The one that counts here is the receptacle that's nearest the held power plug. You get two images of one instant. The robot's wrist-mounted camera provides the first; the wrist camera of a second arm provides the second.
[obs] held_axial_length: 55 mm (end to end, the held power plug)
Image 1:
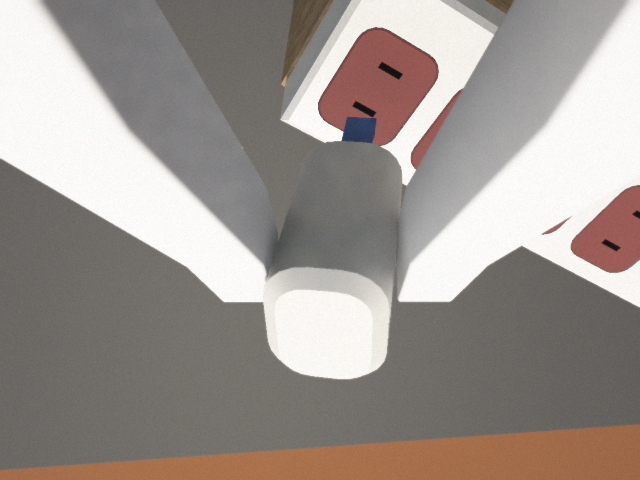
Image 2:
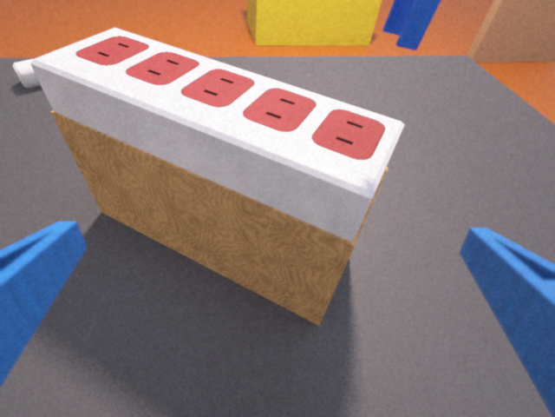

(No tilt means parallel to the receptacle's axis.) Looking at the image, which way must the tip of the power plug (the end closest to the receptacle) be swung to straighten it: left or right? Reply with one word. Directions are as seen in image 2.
right
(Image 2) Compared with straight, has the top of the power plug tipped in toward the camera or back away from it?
It has tipped 6 degrees back away from the camera.
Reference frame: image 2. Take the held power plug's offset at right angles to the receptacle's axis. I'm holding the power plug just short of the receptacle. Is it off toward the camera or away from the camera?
It's off toward the camera.
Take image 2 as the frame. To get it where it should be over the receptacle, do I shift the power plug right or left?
left
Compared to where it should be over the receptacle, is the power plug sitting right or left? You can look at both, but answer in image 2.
right
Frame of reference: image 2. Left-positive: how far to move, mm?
6 mm
